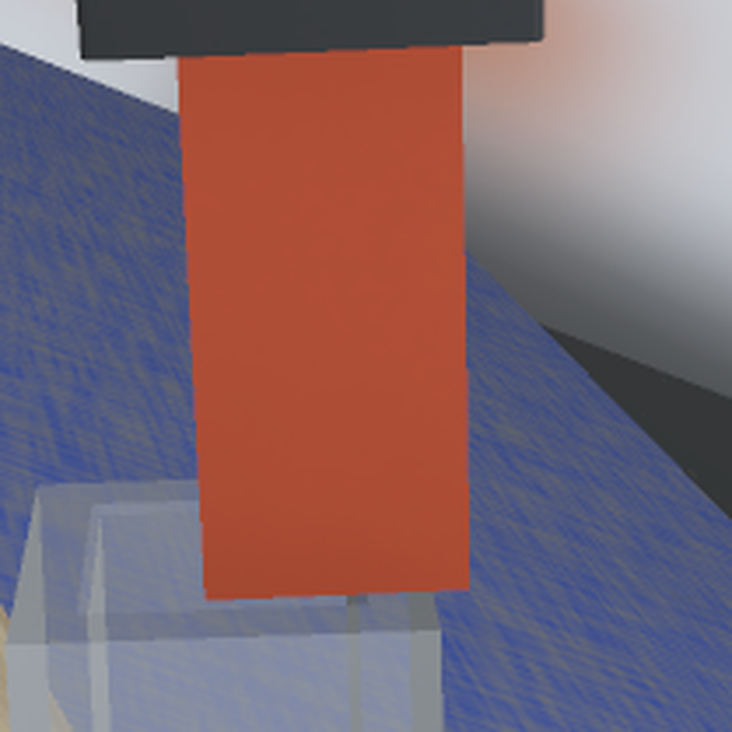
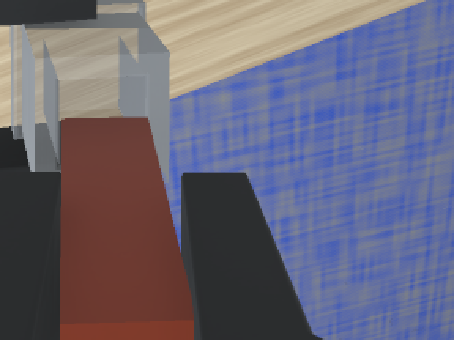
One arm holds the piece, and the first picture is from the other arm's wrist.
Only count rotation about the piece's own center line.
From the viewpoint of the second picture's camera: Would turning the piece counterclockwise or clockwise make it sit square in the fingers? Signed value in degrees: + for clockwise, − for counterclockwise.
0.0
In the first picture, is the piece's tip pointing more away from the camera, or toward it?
Away
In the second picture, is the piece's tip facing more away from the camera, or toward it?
Away
